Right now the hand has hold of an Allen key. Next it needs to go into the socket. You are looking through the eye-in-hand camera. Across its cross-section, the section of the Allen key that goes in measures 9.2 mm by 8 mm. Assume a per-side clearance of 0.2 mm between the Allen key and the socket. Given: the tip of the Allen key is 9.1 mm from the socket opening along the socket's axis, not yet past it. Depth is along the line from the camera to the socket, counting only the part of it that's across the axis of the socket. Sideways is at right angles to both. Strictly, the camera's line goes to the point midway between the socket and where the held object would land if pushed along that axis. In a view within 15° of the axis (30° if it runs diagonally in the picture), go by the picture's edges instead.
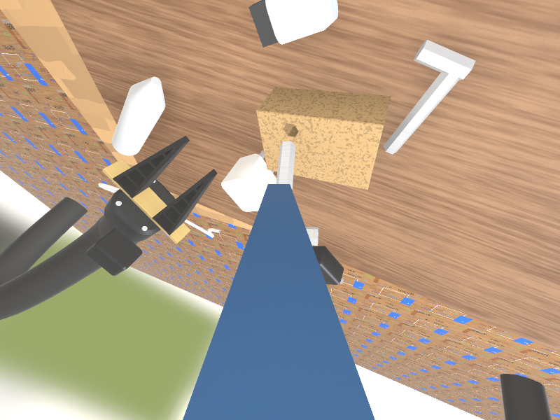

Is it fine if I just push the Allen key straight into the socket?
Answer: Not yet. Swing the Allen key's rear end 21 degrees to the left and 8 degrees toward the viewer, pivoting on its tip. Shift the Allen key 3.1 mm to the left and 2.0 mm toward the viewer. Then guide it straight in.
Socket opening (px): [290, 130]
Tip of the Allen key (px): [287, 144]
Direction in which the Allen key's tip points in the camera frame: [0.09, -0.93, 0.37]
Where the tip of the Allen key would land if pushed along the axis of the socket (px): [293, 135]
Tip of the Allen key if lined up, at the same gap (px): [284, 139]
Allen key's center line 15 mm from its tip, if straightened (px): [278, 161]
